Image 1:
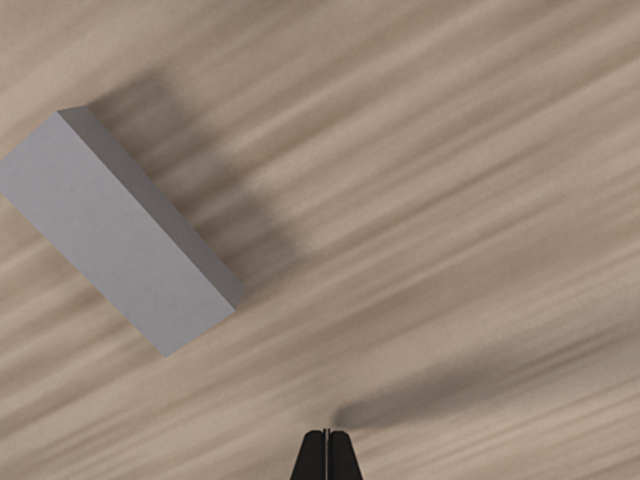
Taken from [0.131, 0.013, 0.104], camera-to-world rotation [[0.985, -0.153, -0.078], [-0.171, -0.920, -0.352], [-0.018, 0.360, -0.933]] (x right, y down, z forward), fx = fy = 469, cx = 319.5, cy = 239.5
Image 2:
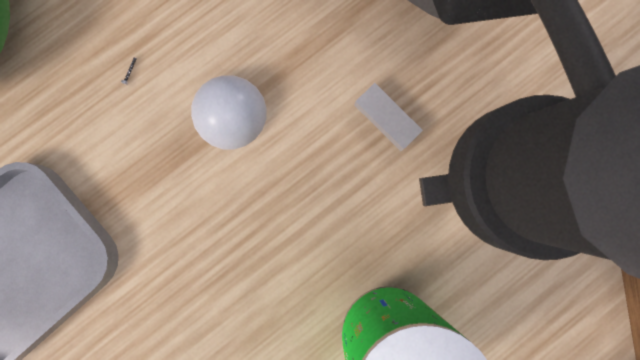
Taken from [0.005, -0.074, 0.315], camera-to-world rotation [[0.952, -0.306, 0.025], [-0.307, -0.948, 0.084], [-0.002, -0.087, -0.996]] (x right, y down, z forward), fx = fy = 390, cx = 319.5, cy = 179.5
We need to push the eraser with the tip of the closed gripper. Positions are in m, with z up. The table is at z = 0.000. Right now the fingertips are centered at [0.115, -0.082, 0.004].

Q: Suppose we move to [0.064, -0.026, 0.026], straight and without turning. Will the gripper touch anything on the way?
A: No

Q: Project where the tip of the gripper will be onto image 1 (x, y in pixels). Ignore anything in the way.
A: [19, 332]

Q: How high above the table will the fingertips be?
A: 0.026 m
